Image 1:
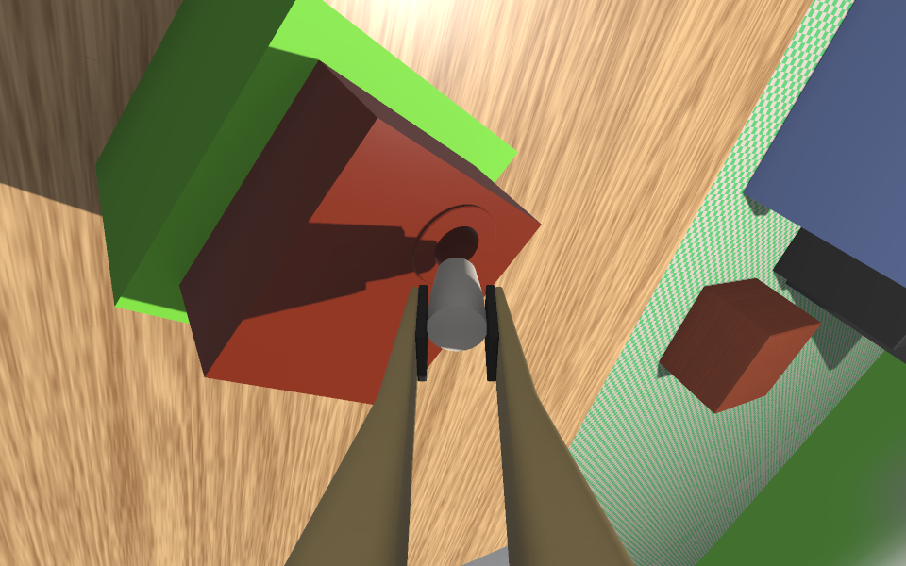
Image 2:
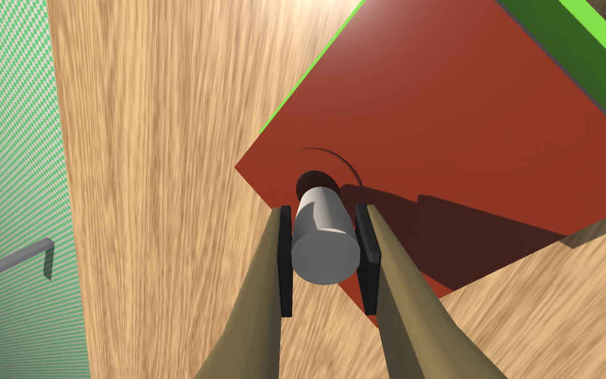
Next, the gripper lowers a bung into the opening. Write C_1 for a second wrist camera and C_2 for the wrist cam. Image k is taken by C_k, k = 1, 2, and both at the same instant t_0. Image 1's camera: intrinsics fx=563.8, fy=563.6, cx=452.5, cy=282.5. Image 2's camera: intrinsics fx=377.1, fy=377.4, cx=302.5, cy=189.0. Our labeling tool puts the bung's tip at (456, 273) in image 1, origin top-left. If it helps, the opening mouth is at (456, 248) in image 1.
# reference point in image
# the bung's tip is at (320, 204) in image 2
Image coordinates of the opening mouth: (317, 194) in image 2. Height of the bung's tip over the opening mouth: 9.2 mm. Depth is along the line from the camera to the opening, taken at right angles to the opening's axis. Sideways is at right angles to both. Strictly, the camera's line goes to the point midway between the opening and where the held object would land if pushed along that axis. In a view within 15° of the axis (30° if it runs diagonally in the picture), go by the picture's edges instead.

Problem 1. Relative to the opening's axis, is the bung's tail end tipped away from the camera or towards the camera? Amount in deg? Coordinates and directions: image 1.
towards, 19°
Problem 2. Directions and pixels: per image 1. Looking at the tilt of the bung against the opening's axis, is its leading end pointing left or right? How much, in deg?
right, 22°
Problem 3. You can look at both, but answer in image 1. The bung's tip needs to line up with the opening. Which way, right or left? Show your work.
Leading end at (456, 273), opening at (456, 248)
Gap along the axis ≈ 9.2 mm
Pushed straight in, it lands at (442, 256)
Its miss has a component of 16.6 px left
Scale that way ≈ 3.14 px/mm
Offset = 16.6 / 3.14 = 5.3 mm
Answer: right
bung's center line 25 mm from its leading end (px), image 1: (456, 328)
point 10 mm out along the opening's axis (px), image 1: (472, 265)
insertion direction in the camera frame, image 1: [-0.48, -0.58, 0.66]
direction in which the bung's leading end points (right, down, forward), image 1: [0.00, -0.62, 0.79]
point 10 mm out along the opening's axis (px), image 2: (303, 206)
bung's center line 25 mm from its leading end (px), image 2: (325, 256)
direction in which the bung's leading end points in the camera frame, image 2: [-0.01, -0.46, 0.89]
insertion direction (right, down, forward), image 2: [0.47, -0.37, 0.80]
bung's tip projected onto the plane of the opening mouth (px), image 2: (333, 192)
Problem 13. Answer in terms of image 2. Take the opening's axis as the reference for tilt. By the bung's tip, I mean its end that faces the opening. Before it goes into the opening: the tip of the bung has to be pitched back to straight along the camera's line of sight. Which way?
Toward the lens
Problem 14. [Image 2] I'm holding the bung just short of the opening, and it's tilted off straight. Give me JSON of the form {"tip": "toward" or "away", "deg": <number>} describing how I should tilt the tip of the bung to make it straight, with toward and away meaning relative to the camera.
{"tip": "toward", "deg": 18}
